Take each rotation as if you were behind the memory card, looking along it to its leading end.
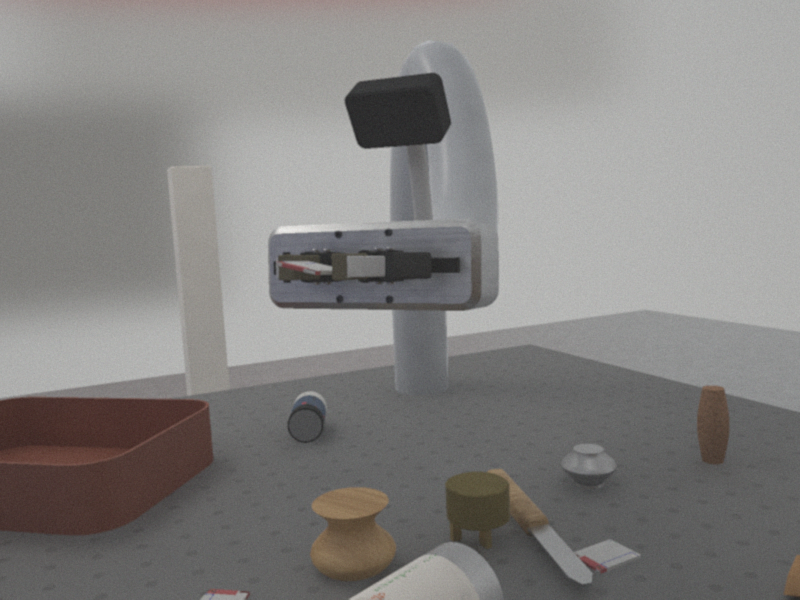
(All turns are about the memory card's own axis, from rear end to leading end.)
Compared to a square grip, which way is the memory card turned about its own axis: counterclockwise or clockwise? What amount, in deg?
12.1° counterclockwise
